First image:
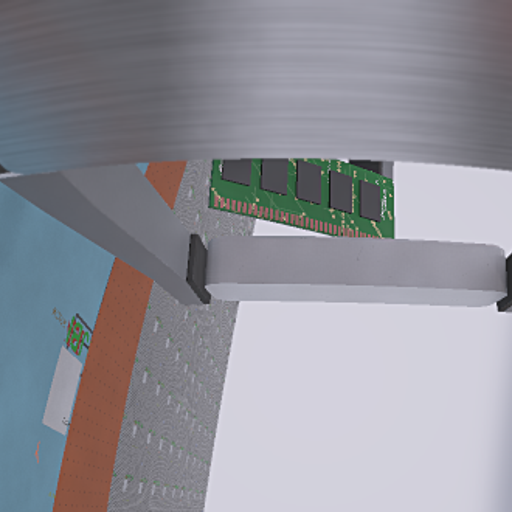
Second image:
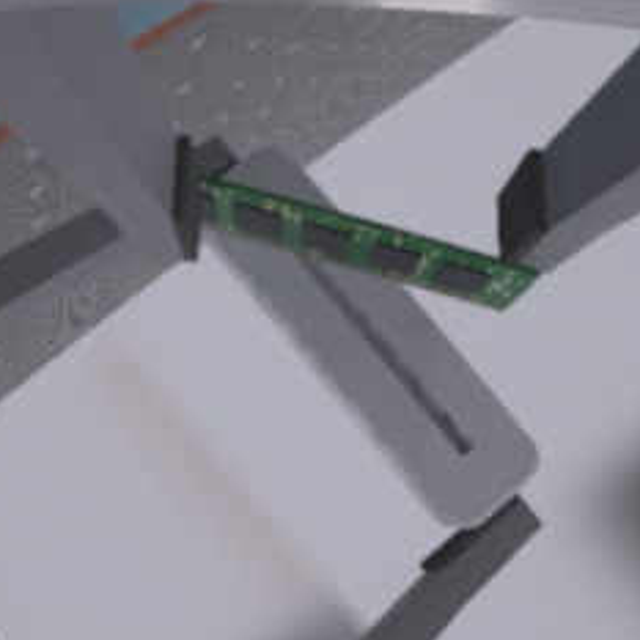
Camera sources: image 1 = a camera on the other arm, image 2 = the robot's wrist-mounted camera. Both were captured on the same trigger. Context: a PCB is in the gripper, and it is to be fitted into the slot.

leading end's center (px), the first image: (311, 230)
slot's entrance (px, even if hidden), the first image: (344, 248)
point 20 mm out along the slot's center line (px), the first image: (345, 194)
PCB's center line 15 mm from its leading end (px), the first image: (312, 191)
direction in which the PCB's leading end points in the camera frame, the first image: [-0.02, 1.00, -0.07]
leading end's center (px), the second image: (334, 260)
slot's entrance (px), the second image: (355, 315)
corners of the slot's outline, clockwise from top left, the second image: (238, 189), (250, 180), (474, 447), (462, 457)
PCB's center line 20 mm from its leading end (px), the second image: (340, 233)
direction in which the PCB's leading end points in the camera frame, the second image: [-0.02, 0.14, 0.99]
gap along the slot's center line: 7.2 mm
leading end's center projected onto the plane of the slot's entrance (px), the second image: (332, 269)
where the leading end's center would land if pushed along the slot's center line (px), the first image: (311, 250)

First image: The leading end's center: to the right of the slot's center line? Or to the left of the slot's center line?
left

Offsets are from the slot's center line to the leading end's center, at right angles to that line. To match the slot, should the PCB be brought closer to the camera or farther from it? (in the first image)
Closer

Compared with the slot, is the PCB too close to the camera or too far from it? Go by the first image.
Too far

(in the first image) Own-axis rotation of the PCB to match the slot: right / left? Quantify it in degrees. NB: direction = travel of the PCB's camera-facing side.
left, 35°

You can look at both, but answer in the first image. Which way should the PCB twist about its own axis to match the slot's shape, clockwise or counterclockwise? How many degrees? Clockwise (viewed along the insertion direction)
clockwise, 35°

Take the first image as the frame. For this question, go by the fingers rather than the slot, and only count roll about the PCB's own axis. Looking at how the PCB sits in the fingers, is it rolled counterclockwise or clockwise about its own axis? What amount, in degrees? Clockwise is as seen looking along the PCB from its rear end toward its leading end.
clockwise, 15°

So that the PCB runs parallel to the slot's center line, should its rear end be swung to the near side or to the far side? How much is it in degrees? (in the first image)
0°

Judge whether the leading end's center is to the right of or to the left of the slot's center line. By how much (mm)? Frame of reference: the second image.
left, 4.9 mm

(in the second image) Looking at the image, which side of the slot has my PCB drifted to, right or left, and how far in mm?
Left, 4.9 mm
